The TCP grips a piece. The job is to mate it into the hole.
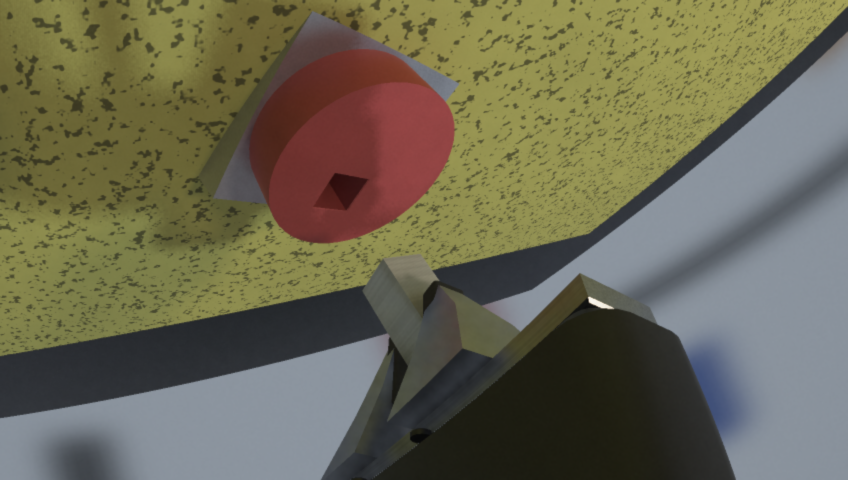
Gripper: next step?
Turn the piece 8.7° clockwise, as seen from its back end. Then guide it straight in.

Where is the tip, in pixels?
x=391, y=272

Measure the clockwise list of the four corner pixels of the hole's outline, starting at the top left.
x=335, y=173, x=368, y=179, x=346, y=211, x=313, y=207

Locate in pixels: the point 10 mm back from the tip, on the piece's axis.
x=406, y=295

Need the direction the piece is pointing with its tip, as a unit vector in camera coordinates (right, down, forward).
[-0.52, -0.72, 0.46]

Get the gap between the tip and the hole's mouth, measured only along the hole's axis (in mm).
38.6

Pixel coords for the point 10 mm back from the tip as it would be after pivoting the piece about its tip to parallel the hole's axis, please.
x=406, y=295

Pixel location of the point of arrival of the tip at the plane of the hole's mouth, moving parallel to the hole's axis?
x=341, y=193

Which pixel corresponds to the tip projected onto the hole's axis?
x=391, y=272
